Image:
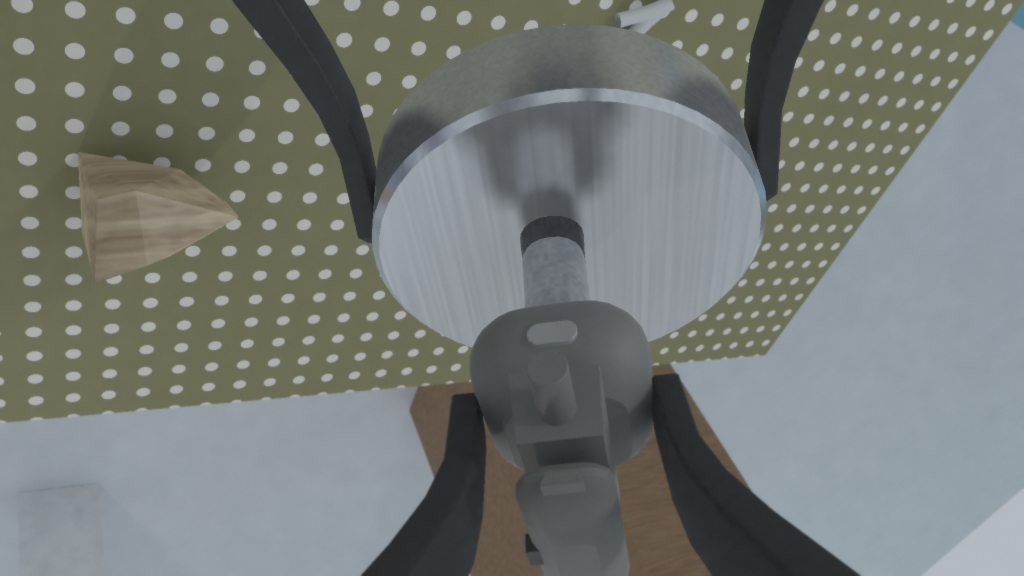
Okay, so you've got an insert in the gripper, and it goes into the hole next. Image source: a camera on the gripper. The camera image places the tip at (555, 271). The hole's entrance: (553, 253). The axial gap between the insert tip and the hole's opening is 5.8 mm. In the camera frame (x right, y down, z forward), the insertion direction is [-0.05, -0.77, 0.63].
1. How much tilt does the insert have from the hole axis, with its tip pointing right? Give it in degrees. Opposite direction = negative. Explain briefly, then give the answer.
Tip at (555, 271)
50 mm back along its center line: (578, 552)
If it were straight, that would be at (585, 552)
The difference has a component of 6.5 px left
At about 7.41 px/mm, that's 6.5 / 7.41 = 0.9 mm
Its rear end leans asin(0.9 / 50) = 1° that way, so its tip points right
Final answer: 1

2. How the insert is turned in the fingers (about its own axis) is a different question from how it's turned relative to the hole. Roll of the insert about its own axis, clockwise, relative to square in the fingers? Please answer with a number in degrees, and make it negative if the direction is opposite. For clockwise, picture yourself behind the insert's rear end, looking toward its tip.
-4

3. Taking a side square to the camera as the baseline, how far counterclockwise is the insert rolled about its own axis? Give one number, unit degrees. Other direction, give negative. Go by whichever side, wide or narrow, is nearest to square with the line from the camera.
4

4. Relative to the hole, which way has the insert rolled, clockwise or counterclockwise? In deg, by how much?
Counterclockwise, 4 degrees

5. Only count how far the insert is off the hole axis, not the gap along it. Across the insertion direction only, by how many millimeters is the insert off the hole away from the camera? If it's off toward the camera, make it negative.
-1.9 mm

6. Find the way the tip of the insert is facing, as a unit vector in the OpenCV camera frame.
[-0.03, -0.77, 0.63]

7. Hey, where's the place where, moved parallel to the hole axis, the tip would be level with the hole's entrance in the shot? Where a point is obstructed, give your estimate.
(553, 246)

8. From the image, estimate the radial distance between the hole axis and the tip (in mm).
1.9 mm
